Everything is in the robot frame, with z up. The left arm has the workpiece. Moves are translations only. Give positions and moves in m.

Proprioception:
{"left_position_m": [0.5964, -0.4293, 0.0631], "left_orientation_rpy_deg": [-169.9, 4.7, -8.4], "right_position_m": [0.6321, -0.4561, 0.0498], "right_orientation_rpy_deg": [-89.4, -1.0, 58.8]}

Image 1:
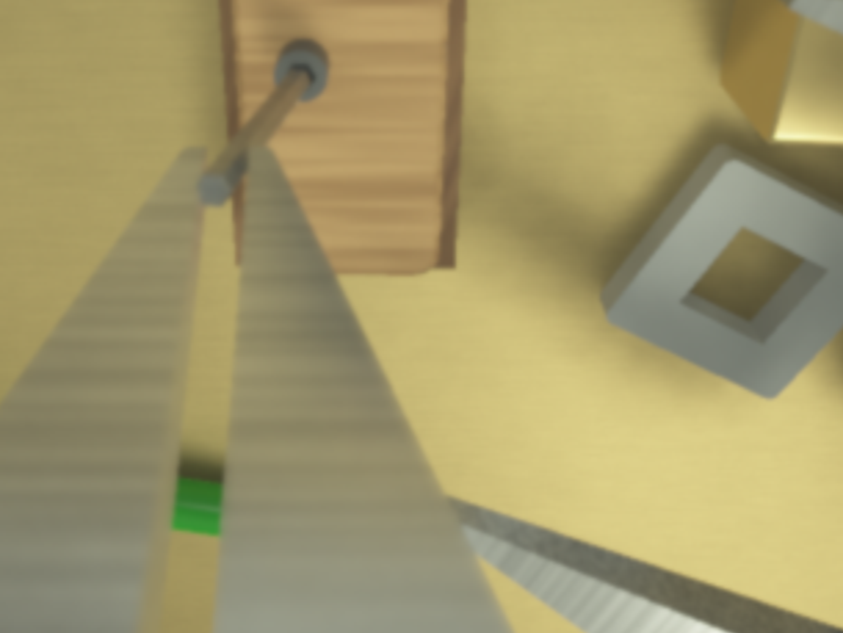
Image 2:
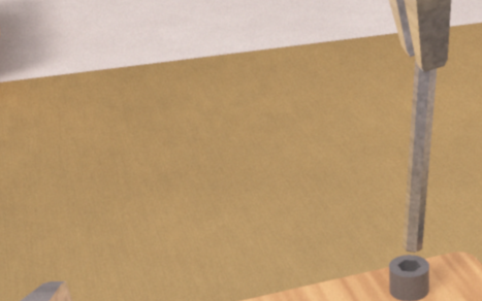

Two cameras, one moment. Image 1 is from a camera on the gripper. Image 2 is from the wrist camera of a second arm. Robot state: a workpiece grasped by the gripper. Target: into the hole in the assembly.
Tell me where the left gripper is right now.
[0.5964, -0.4293, 0.0631]

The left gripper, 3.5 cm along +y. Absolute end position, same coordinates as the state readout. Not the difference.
[0.5964, -0.3943, 0.0631]
